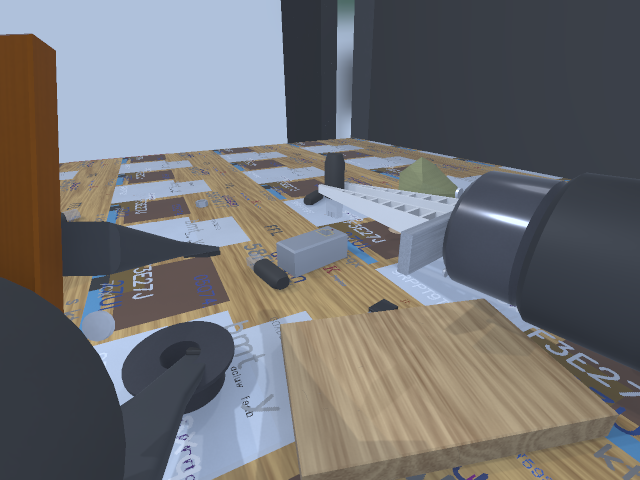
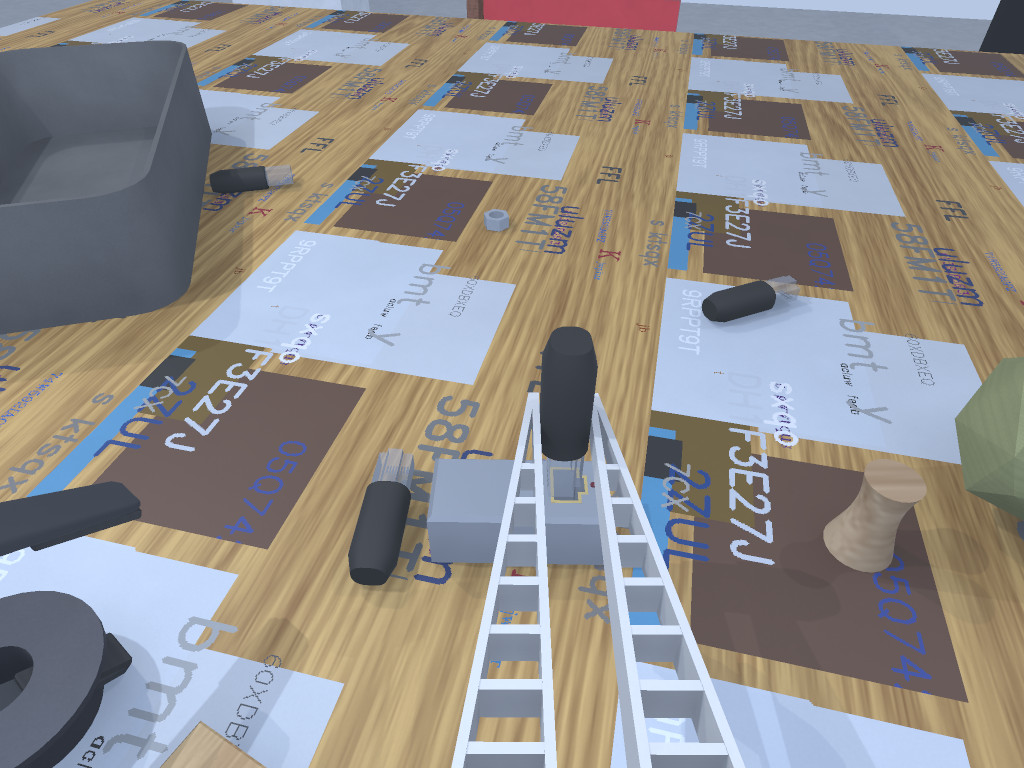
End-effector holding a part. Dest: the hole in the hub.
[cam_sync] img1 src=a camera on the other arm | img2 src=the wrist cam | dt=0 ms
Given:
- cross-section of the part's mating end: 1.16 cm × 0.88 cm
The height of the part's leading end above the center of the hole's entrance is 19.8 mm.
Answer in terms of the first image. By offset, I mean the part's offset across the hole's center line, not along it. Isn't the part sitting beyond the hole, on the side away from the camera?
No
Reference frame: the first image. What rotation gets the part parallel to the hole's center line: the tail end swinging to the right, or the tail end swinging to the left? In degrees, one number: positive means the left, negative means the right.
0
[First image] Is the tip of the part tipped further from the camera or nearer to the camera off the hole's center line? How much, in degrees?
0 deg
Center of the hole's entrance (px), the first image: (324, 232)
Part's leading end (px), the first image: (334, 215)
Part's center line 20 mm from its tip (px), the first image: (334, 190)
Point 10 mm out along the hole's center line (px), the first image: (324, 221)
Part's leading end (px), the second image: (559, 480)
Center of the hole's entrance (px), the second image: (565, 484)
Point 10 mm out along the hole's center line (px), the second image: (567, 462)
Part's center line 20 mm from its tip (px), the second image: (564, 427)
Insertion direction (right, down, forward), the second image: [-0.01, 0.76, 0.66]
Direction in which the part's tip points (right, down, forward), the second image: [-0.01, 0.76, 0.65]
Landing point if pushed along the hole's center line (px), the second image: (555, 525)
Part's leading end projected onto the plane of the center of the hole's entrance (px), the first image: (333, 239)
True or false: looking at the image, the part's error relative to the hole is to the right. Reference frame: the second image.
False
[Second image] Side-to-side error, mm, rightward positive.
-2 mm
